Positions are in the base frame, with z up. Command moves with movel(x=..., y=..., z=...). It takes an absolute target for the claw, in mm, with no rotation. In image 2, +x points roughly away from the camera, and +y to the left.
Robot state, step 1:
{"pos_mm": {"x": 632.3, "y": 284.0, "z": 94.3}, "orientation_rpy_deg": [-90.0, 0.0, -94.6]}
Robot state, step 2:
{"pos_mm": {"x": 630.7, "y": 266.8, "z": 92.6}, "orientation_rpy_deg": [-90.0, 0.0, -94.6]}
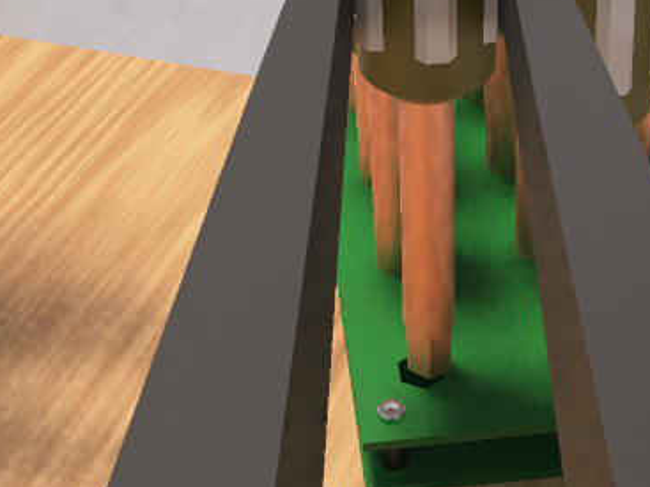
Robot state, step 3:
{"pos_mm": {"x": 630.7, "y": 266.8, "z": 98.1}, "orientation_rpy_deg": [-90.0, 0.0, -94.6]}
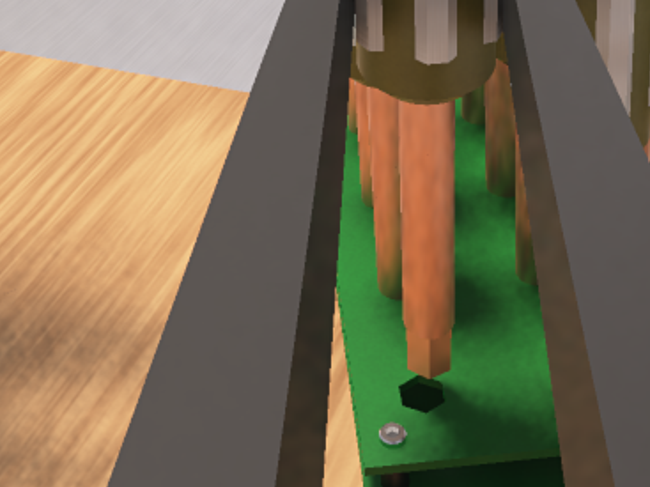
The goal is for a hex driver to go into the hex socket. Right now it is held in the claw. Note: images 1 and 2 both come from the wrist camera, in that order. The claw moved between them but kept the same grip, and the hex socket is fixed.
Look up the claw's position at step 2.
{"x": 630.7, "y": 266.8, "z": 92.6}
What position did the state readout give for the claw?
{"x": 630.7, "y": 266.8, "z": 98.1}
